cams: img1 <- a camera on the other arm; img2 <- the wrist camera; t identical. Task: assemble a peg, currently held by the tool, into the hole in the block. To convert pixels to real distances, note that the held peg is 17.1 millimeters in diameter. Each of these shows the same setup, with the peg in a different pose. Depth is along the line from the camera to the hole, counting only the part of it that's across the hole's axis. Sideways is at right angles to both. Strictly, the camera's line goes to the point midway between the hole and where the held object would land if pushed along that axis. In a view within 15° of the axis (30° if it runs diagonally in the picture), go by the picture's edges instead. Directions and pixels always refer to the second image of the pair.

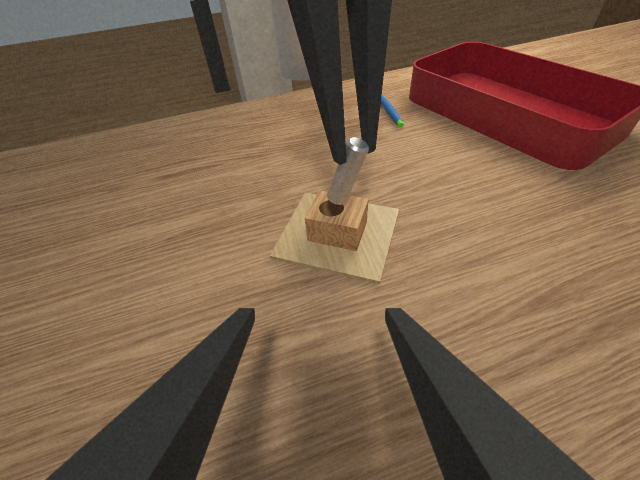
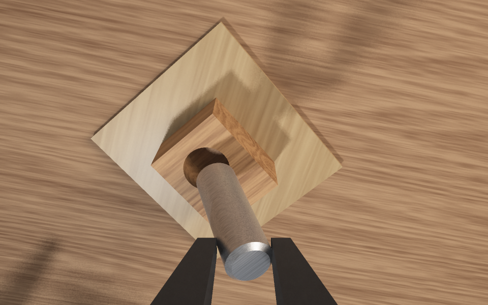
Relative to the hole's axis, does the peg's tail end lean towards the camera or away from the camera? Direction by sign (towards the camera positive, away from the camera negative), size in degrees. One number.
-6

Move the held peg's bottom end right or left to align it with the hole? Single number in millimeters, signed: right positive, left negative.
-4.2

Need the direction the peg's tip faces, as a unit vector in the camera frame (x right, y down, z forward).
[-0.28, -0.49, 0.83]

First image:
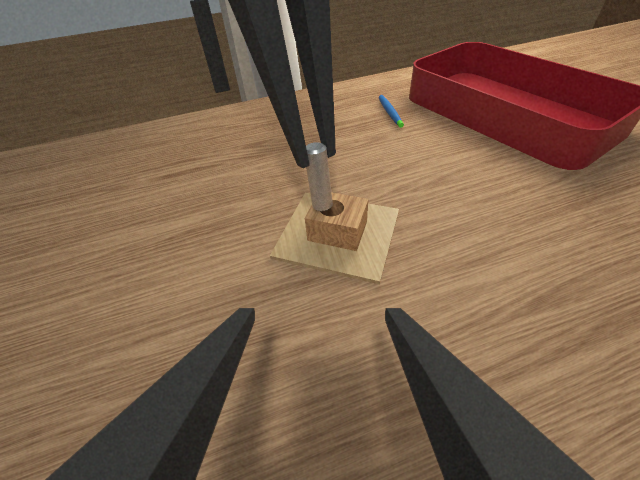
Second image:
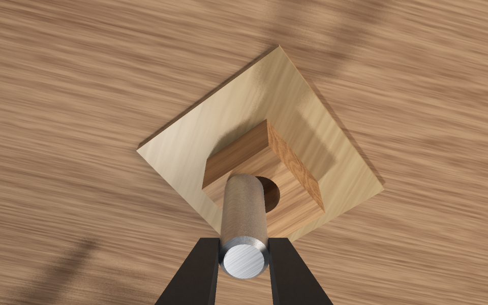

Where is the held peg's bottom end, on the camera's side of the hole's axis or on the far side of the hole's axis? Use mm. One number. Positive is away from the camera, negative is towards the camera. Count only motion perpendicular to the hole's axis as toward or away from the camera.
-4.4

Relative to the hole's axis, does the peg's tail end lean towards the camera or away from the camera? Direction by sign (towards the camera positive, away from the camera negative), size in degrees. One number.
8

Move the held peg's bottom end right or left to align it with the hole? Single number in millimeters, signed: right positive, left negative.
5.8

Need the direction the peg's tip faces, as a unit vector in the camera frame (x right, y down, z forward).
[0.00, -0.35, 0.93]

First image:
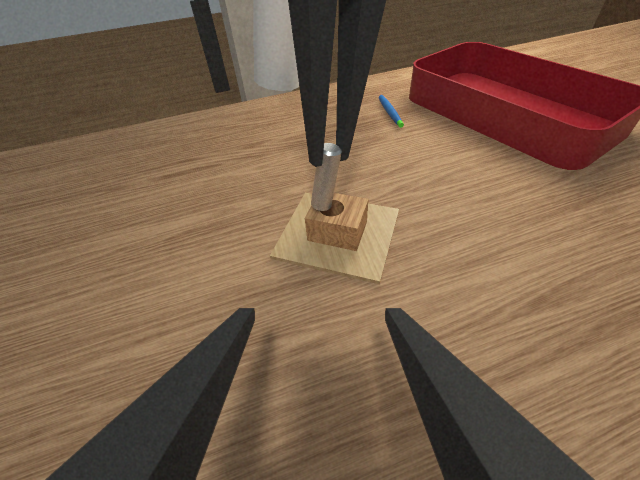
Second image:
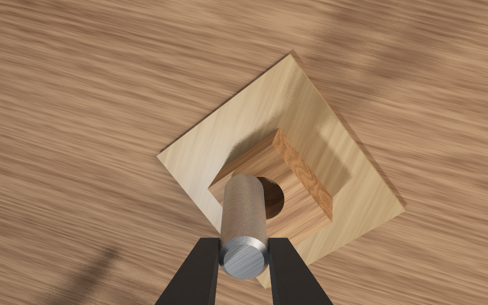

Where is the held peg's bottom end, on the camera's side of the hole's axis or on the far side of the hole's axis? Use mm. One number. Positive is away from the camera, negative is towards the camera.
-1.9

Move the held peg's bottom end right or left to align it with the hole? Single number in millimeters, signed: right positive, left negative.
8.6

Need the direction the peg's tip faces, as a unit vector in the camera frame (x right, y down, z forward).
[0.00, -0.35, 0.93]

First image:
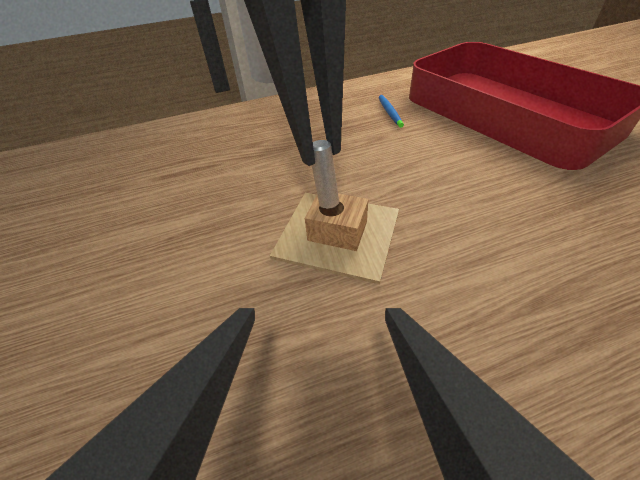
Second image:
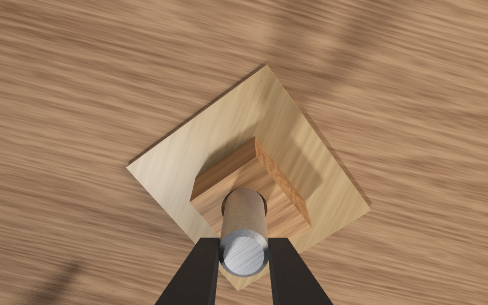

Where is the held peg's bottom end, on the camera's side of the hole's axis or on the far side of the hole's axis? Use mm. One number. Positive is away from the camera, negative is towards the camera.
-3.0

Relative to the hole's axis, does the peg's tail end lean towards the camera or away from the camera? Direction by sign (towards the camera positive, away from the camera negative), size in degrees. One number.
10

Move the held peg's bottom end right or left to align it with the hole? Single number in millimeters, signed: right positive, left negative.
-0.1

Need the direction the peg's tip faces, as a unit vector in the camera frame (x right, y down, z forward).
[0.01, -0.18, 0.98]

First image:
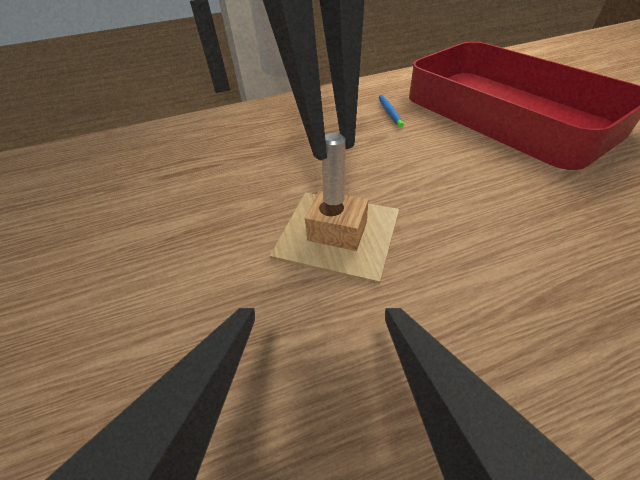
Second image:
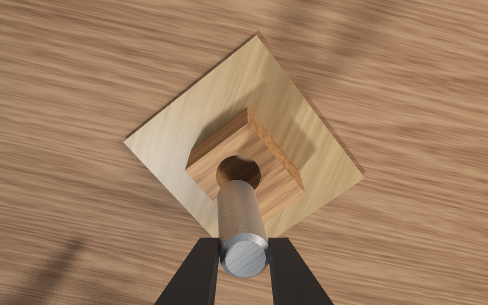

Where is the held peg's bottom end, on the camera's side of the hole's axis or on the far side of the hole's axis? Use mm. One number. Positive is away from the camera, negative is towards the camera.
4.9

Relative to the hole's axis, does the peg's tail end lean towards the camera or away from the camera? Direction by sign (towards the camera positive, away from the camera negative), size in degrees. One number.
4

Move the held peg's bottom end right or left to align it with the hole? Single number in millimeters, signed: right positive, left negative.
0.6

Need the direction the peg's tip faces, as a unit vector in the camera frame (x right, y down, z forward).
[-0.07, -0.28, 0.96]

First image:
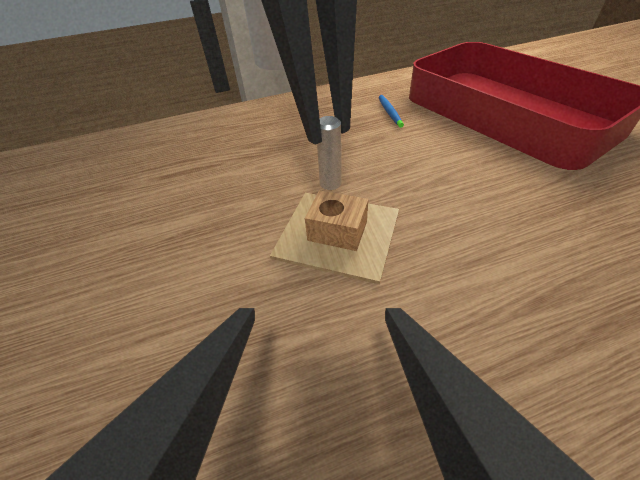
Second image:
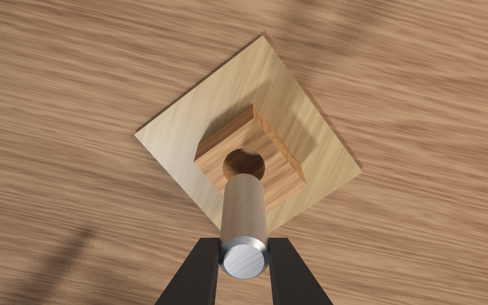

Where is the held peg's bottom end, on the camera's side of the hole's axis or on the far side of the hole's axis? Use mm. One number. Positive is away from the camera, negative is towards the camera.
0.0

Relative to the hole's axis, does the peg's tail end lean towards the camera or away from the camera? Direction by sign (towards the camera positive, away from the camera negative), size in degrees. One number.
0

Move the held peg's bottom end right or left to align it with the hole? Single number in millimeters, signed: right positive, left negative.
0.0

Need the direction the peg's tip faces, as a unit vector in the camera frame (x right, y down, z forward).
[0.00, -0.35, 0.93]
